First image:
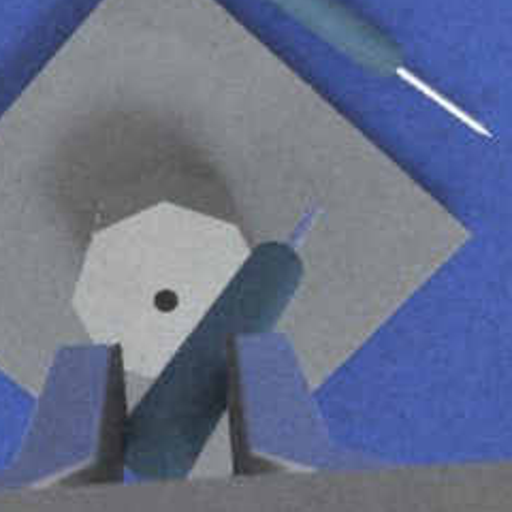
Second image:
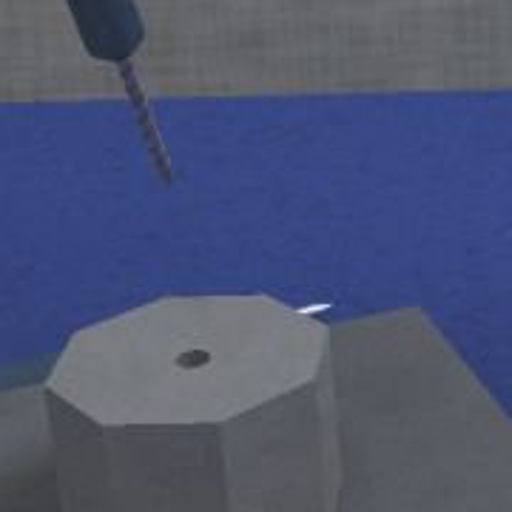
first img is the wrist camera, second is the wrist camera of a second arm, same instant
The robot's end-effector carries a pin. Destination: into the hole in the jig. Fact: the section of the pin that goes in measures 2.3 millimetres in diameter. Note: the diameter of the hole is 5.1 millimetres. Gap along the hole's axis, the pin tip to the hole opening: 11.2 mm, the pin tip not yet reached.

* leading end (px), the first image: (319, 202)
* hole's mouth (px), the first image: (165, 300)
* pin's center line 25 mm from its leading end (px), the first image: (283, 255)
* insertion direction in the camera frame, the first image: [-0.01, -0.23, 0.97]
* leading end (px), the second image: (172, 187)
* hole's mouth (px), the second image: (192, 358)
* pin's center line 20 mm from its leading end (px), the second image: (135, 91)
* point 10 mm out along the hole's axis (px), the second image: (185, 293)
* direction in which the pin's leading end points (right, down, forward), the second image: [0.19, 0.78, 0.60]
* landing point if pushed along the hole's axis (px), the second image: (179, 252)
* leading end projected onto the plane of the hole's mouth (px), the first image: (310, 185)

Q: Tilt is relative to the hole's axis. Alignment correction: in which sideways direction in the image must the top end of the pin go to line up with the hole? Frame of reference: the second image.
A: Right

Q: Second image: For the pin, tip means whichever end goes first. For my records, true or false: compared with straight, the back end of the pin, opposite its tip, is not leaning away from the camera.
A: True

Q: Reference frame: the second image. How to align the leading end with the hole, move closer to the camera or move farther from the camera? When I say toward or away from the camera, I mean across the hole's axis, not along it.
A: closer
